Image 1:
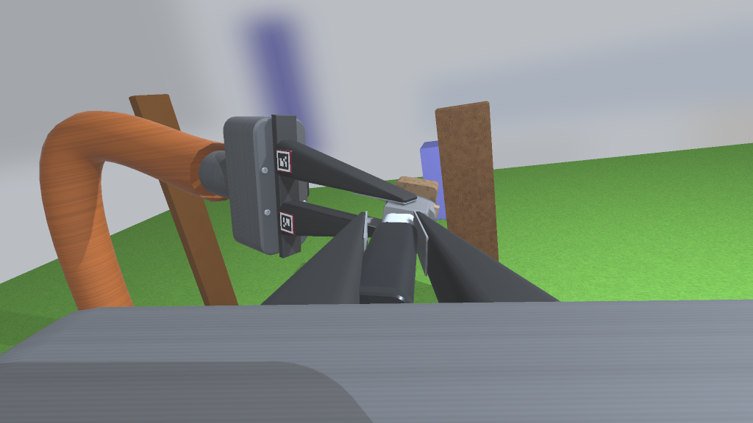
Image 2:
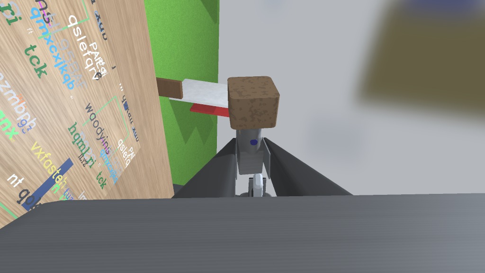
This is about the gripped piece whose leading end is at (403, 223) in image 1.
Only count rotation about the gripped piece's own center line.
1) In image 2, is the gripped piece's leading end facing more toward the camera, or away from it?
Away
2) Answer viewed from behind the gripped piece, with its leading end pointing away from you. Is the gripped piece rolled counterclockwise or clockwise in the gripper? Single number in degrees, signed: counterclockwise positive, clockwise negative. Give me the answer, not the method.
5.5
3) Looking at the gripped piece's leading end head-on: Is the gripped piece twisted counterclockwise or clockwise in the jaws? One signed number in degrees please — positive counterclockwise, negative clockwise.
-5.5
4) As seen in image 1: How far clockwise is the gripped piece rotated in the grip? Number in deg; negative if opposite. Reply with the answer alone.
5.5
